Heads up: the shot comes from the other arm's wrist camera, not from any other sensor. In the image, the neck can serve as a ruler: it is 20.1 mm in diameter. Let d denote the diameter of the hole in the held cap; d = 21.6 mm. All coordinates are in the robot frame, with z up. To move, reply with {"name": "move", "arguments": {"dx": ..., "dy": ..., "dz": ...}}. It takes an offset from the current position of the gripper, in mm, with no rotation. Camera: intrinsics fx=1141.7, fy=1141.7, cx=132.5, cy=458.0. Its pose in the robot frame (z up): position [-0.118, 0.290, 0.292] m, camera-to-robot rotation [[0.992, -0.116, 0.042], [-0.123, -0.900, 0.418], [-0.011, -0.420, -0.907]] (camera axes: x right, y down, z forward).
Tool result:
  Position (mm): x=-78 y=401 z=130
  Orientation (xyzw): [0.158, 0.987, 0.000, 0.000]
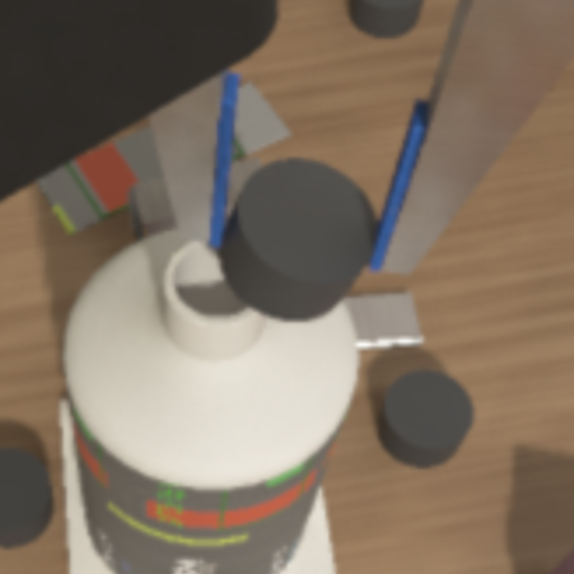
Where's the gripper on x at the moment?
-78 mm
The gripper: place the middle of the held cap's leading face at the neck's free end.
{"name": "move", "arguments": {"dx": -10, "dy": 5, "dz": -11}}
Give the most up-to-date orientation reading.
[0.158, 0.987, 0.000, 0.000]
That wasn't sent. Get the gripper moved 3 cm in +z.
{"name": "move", "arguments": {"dx": 0, "dy": 0, "dz": 30}}
